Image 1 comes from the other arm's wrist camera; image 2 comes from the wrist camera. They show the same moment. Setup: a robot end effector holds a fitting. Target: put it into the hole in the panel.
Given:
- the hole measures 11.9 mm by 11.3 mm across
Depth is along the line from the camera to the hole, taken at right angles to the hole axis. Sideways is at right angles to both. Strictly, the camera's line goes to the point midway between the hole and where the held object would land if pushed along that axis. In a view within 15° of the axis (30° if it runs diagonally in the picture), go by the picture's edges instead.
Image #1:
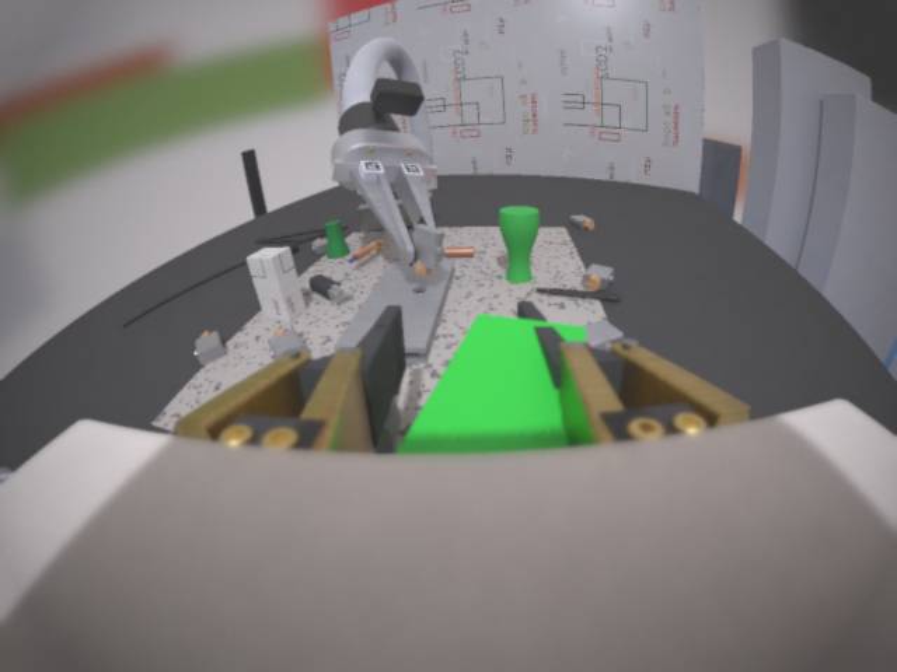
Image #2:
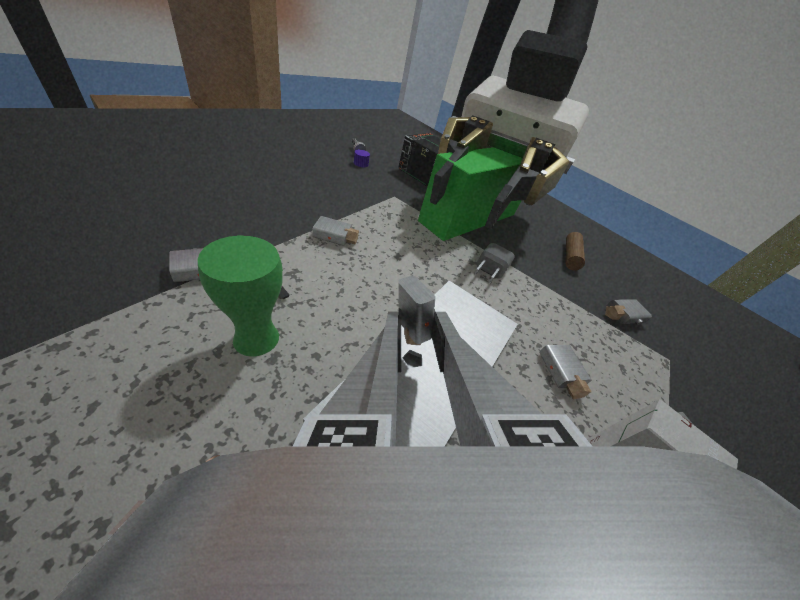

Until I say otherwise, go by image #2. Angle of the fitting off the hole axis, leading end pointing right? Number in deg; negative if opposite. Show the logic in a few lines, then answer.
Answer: Leading end at [414, 338]
30 mm back along its center line: [416, 292]
If it were straight, that would be at [430, 298]
The difference has a component of 16.1 px left
At about 2.22 px/mm, that's 16.1 / 2.22 = 7.3 mm
Its upper end leans asin(7.3 / 30) = 14° that way, so its leading end points right
Final answer: 14
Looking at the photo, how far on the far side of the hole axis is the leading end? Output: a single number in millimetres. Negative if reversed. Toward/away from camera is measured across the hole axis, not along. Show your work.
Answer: Image #2: leading end at [414, 338], hole at [413, 358]
Image #1: leading end at [422, 272], hole at [419, 289]
Let g be the gap along the axis, d the offset away from image #2's camera, and s the offset to the right in image #2
s ≈ -3.8 mm
In image #2 it looks 9.8 mm out along the axis: 0.58 g + 0.81 d + 0.02 s = 9.8
In image #1 it looks 11.9 mm out along the axis: 0.91 g - 0.42 d - 0.01 s = 11.9
Solving: g = 14.0 mm, d = 2.1 mm
Final answer: 2.1
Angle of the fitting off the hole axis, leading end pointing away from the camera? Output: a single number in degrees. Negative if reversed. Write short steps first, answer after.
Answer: Leading end at [414, 338]
30 mm back along its center line: [416, 292]
If it were straight, that would be at [430, 298]
The difference has a component of 1.3 px farther from the camera
At about 1.5 px/mm, that's 1.3 / 1.5 = 0.9 mm
Its upper end leans asin(0.9 / 30) = 2° that way, so its leading end points closer to the camera
Final answer: -2
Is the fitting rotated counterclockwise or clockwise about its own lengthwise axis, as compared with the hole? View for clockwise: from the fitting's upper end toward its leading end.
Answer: Clockwise
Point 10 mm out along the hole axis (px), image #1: [417, 277]
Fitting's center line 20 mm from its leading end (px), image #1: [426, 245]
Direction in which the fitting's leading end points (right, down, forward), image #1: [-0.17, 0.83, 0.53]
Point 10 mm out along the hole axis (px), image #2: [418, 348]
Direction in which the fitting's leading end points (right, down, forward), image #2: [0.00, 0.78, 0.63]
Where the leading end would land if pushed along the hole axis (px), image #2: [408, 353]
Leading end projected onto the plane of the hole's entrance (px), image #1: [424, 290]
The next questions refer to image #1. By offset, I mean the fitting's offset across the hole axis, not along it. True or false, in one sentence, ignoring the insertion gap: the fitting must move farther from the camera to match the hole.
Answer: True, it must move farther from the camera.
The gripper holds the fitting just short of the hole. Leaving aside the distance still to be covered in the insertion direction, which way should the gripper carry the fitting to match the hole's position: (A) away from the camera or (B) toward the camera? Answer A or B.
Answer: A
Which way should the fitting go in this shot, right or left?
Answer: It should go left.
